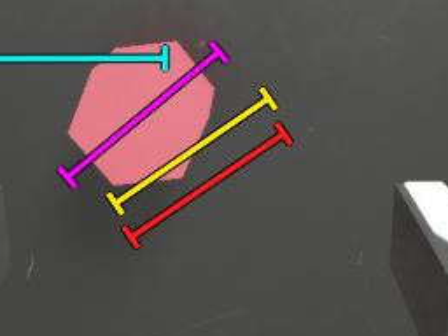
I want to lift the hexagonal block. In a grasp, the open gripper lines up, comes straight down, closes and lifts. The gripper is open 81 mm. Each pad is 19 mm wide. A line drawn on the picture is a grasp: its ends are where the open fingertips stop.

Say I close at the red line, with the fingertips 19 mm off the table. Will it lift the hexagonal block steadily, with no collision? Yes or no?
No
